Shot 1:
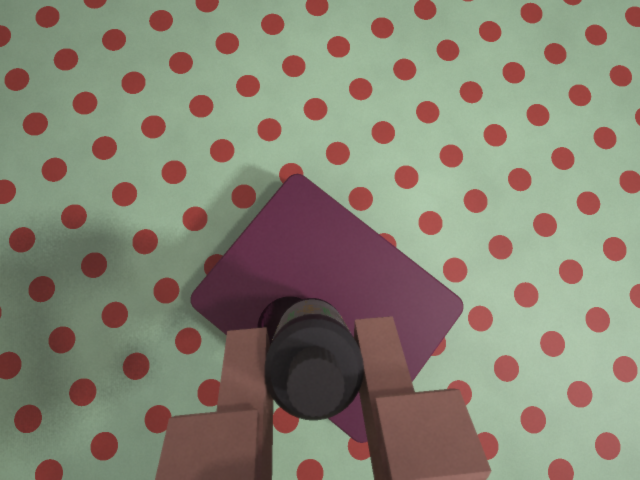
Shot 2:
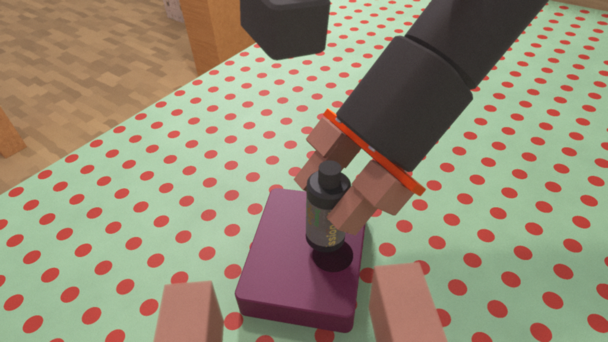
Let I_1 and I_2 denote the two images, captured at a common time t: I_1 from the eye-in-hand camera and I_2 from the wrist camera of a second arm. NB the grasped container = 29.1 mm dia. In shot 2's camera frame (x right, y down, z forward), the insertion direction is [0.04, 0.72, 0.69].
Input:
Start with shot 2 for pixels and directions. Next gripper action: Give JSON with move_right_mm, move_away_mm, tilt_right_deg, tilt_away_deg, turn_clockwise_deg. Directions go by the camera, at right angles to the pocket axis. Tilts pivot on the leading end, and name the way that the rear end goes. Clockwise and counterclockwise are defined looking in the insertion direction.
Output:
{"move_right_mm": 5.7, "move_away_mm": -8.7, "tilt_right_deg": -3, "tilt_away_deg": -2, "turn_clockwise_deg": 0}
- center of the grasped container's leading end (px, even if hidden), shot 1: [311, 329]
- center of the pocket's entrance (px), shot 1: [289, 328]
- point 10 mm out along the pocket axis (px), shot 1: [288, 331]
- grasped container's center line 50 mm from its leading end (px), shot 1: [314, 363]
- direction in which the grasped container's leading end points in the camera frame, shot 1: [-0.04, 0.05, 1.00]
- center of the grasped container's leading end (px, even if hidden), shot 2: [325, 238]
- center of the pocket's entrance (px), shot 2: [332, 254]
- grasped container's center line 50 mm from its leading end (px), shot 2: [328, 189]
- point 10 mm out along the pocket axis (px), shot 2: [332, 246]
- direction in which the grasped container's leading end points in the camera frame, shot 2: [-0.01, 0.75, 0.66]
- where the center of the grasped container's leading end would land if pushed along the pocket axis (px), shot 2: [325, 244]
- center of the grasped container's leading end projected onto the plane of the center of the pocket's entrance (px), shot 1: [311, 327]
